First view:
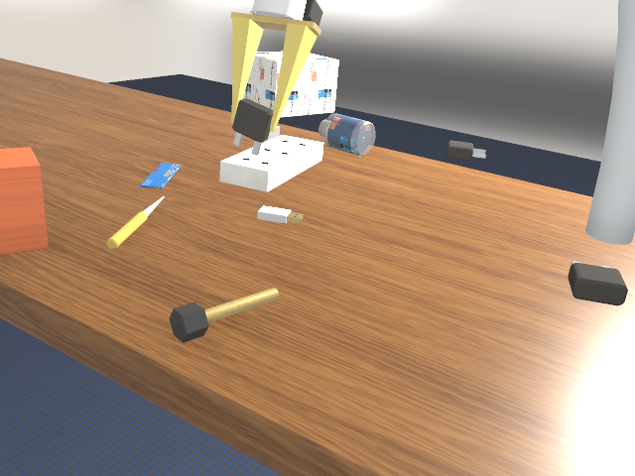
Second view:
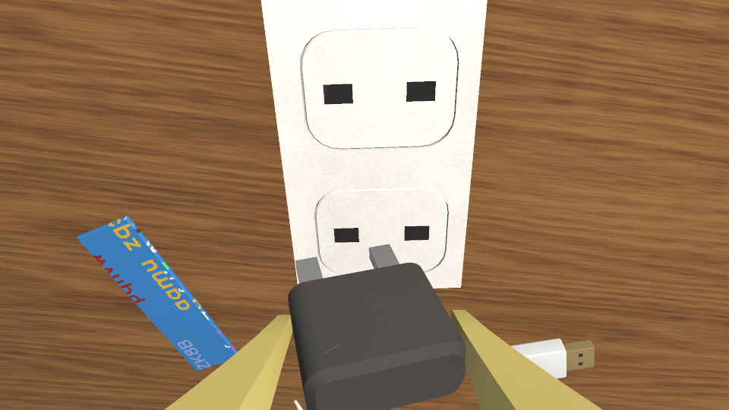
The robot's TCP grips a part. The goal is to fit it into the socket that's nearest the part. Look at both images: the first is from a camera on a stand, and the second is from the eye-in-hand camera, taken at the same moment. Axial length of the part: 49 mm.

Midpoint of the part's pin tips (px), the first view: (245, 149)
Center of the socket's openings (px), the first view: (255, 161)
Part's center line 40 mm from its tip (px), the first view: (255, 113)
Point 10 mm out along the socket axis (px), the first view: (256, 151)
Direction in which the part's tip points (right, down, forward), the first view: [-0.30, 0.83, 0.47]
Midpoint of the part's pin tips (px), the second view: (343, 256)
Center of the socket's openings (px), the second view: (381, 234)
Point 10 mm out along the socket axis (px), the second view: (382, 253)
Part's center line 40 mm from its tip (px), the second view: (380, 358)
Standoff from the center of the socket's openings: 10.1 mm
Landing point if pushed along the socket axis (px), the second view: (344, 237)
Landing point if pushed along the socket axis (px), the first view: (245, 159)
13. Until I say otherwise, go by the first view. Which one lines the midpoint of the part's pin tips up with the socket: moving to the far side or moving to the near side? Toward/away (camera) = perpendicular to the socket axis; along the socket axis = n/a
Near side
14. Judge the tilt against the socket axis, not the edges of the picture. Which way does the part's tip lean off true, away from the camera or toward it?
Away
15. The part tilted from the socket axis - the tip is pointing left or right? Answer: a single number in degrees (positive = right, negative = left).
-12
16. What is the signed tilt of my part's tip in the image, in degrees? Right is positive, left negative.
-12°
